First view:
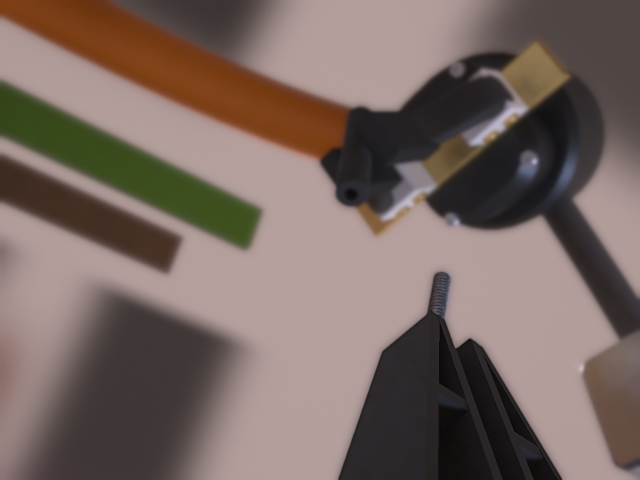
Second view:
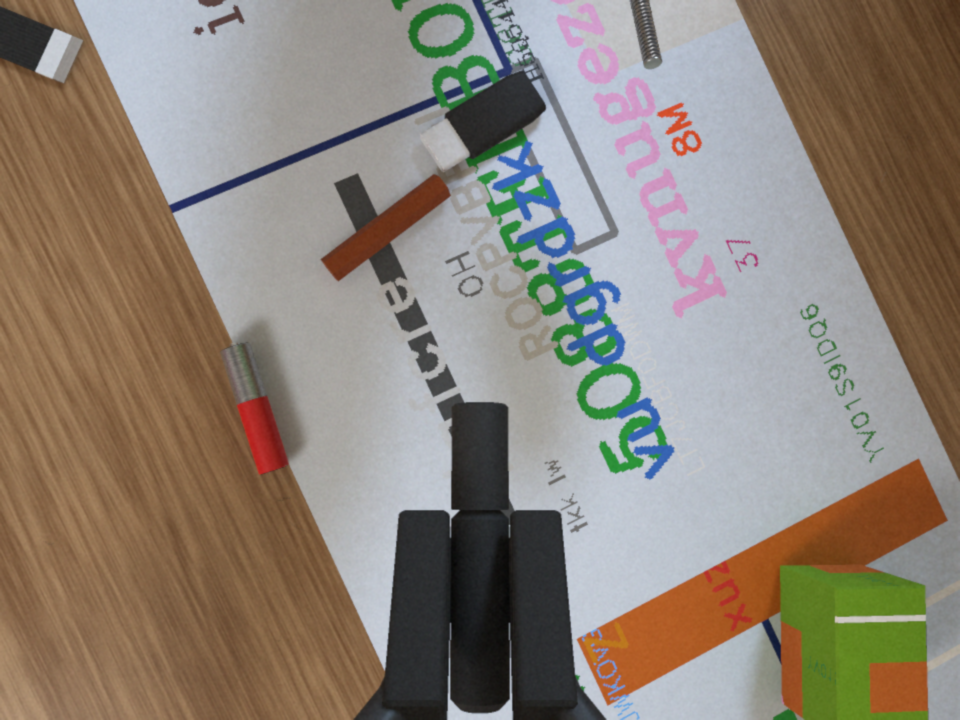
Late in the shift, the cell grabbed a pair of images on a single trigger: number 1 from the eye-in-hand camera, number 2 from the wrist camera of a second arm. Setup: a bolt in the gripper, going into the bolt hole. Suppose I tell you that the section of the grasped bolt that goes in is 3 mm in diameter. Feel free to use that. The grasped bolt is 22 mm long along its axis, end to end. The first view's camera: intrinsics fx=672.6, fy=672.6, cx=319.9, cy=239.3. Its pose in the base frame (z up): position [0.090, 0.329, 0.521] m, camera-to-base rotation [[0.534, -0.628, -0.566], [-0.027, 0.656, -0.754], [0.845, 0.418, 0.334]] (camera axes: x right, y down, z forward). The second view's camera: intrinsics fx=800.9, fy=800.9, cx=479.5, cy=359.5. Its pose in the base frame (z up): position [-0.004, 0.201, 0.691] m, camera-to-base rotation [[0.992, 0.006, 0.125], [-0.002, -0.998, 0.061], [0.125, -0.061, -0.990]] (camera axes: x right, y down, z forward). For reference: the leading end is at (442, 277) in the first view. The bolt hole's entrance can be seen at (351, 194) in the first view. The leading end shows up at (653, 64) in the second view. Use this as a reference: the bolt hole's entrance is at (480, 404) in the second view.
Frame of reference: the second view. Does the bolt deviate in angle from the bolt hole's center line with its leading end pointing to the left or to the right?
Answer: Right

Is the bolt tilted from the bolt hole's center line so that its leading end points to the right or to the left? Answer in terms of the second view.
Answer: Right

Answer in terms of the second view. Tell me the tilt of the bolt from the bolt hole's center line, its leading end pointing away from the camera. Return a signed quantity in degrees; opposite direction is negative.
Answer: -3

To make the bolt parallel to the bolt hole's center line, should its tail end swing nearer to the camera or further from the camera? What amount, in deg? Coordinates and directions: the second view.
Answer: Nearer, 3°
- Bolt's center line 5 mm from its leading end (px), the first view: (438, 299)
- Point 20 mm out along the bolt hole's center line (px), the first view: (344, 245)
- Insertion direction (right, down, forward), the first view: [0.11, -0.60, 0.79]
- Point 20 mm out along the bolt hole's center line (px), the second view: (480, 269)
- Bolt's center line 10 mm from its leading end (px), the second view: (641, 8)
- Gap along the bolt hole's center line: 53 mm
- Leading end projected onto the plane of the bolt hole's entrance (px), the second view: (666, 404)
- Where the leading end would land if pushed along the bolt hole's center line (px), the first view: (433, 122)
